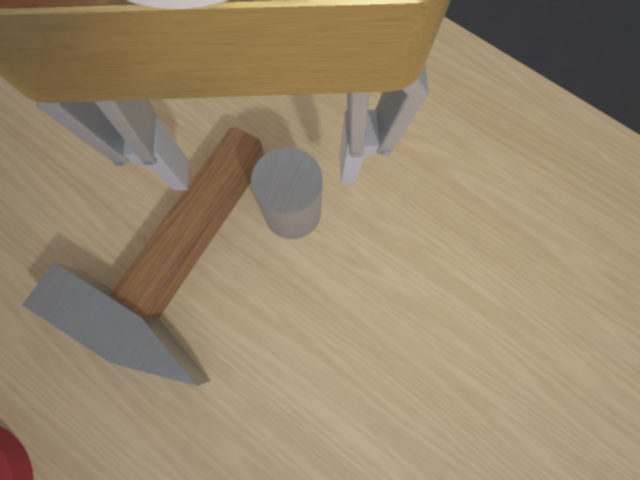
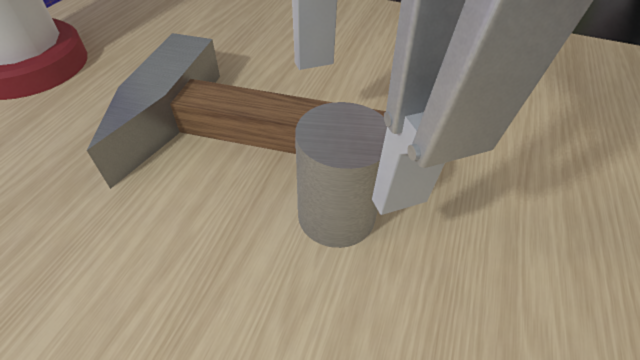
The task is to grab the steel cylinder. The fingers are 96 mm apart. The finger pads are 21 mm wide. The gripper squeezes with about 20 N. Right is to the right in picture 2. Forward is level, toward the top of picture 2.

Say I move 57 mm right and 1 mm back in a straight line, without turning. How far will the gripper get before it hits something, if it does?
All the way
